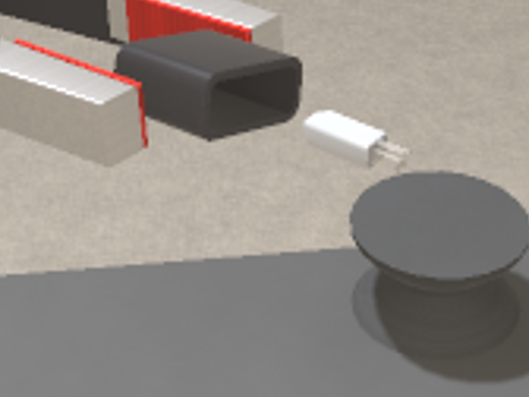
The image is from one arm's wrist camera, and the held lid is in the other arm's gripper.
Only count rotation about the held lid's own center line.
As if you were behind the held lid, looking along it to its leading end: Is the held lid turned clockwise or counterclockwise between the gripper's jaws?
Counterclockwise
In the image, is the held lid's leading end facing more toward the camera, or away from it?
Toward
